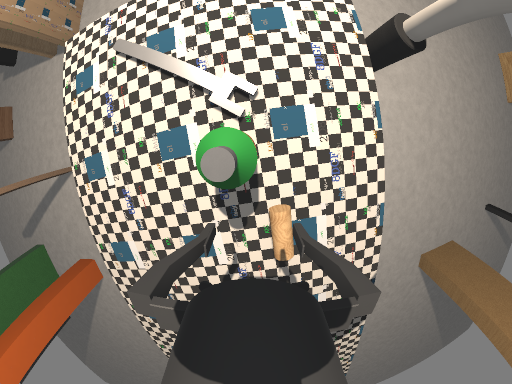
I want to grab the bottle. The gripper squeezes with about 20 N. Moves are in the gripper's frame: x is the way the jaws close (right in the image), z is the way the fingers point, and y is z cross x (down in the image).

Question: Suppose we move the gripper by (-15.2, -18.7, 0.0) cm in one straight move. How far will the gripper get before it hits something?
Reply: All the way

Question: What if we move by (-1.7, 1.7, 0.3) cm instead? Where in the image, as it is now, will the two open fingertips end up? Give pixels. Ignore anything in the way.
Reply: (198, 243) and (270, 244)

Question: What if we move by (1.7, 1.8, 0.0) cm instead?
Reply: (237, 247) and (310, 246)

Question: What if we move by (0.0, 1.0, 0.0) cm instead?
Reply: (216, 238) and (291, 238)

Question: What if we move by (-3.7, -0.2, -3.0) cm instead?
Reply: (159, 241) and (246, 245)

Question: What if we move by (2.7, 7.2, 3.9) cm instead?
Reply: (250, 270) and (304, 268)

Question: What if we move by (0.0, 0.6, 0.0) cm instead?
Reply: (216, 234) and (292, 234)

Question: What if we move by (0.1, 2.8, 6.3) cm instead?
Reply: (228, 226) and (282, 226)

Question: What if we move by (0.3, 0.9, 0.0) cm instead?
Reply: (219, 237) and (295, 237)
